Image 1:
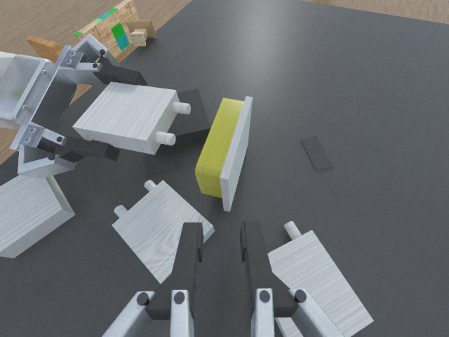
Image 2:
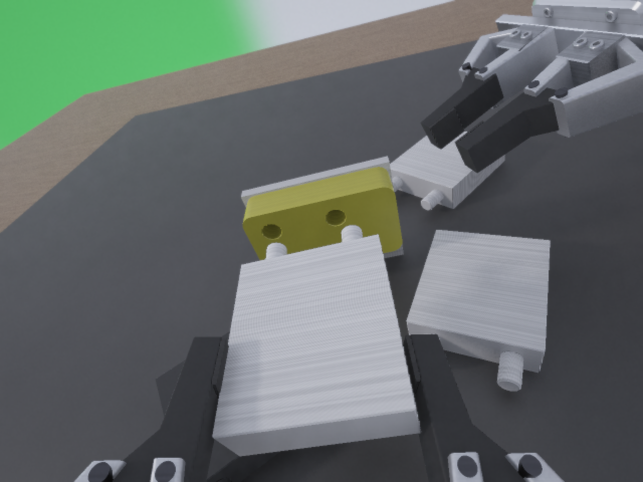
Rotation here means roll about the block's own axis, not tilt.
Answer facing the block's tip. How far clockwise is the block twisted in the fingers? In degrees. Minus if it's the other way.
+16
